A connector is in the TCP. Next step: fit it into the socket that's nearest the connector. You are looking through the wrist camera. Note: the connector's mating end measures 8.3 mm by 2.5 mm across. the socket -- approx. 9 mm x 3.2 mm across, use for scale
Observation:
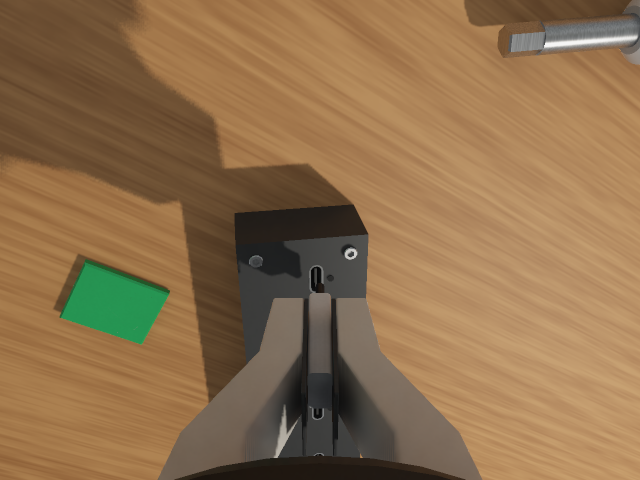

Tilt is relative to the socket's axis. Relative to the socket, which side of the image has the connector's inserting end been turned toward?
Right
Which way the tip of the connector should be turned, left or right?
It should be turned to the left.
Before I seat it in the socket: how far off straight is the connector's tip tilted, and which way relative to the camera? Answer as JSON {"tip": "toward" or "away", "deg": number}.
{"tip": "toward", "deg": 4}
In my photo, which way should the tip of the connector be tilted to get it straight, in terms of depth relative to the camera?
Away from the camera
